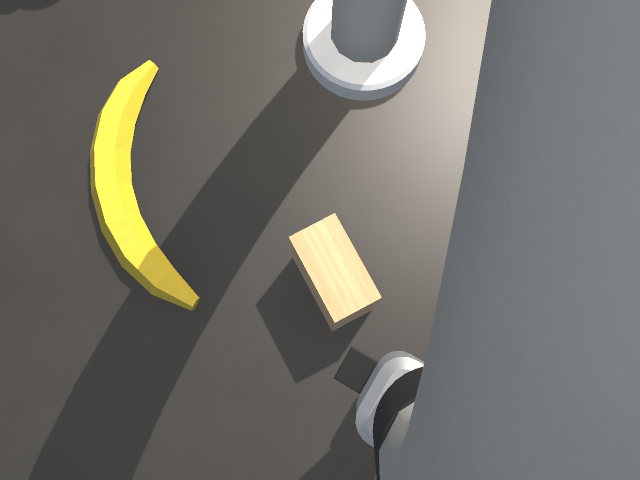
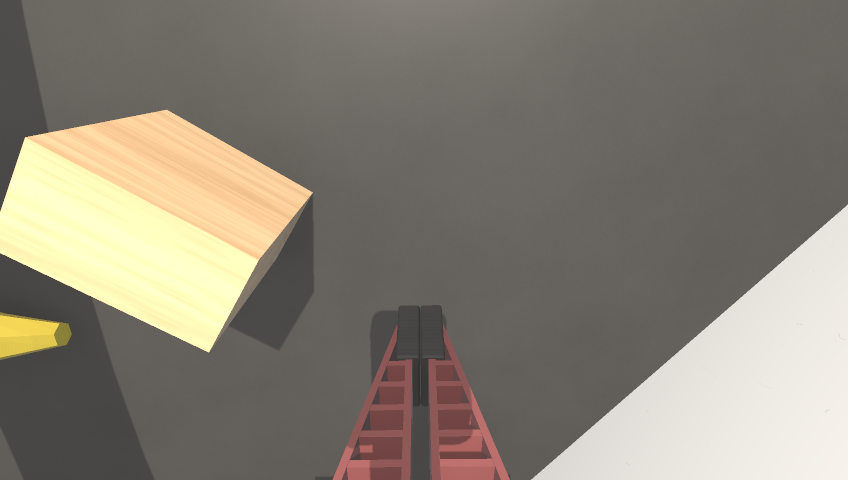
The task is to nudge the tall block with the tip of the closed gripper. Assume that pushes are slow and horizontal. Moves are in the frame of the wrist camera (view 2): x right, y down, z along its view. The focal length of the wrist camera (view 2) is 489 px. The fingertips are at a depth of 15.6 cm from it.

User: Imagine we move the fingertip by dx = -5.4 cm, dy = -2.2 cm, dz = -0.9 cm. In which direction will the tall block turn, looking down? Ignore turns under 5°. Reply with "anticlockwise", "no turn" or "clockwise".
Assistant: no turn

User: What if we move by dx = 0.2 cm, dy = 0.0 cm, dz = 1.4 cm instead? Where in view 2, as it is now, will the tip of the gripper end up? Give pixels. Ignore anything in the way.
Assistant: (427, 321)
